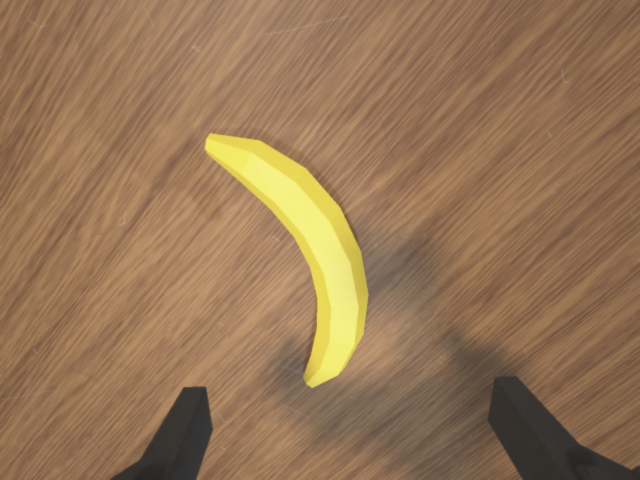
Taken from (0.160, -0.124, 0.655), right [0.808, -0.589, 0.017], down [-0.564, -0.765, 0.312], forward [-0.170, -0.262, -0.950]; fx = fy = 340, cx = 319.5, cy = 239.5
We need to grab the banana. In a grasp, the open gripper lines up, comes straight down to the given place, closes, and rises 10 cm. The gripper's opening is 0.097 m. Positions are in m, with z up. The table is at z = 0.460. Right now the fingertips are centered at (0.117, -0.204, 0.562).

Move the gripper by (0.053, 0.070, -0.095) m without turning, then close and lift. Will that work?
No

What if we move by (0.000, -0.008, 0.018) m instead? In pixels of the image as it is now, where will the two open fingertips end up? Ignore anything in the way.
(210, 474) and (533, 463)

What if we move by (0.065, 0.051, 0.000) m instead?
(263, 173) and (618, 164)

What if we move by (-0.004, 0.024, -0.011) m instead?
(165, 347) and (435, 339)

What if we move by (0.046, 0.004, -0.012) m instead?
(311, 313) and (585, 304)

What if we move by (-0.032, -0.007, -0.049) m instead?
(199, 372) and (392, 366)

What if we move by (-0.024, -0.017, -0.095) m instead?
(243, 326) and (395, 321)

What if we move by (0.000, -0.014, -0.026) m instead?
(249, 383) and (476, 375)

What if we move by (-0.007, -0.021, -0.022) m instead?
(246, 408) and (473, 401)
